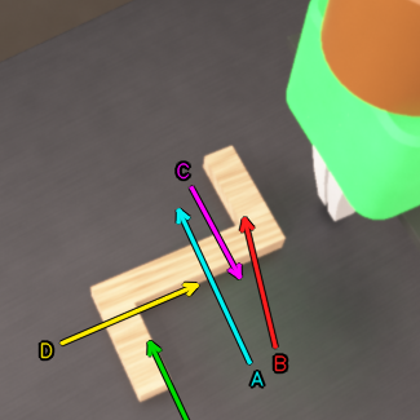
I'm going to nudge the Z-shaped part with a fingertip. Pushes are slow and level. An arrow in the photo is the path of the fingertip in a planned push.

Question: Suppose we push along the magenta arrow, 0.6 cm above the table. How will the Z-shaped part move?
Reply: It slides, and turns clockwise by about 25° (seen from above).
